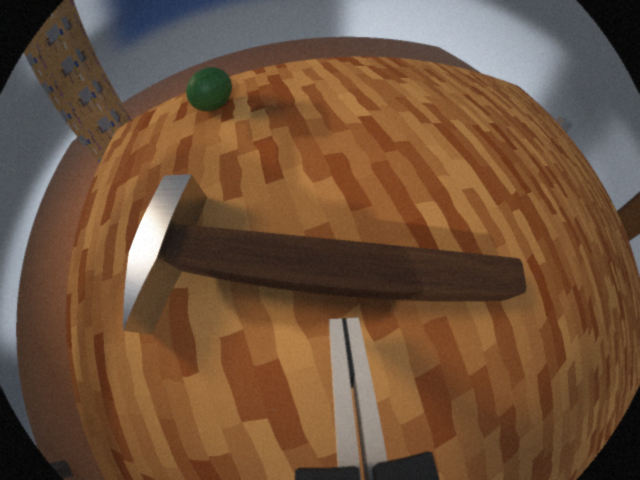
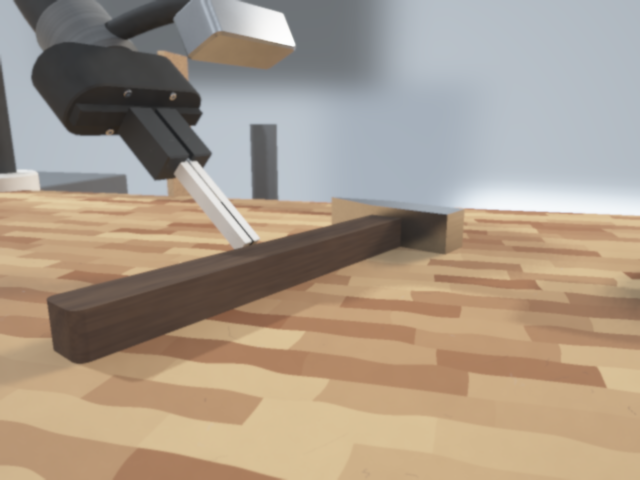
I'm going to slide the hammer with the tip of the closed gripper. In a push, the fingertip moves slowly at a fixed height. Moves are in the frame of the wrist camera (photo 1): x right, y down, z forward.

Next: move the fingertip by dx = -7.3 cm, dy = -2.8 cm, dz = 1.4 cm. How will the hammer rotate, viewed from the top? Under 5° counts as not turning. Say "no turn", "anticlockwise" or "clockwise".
anticlockwise
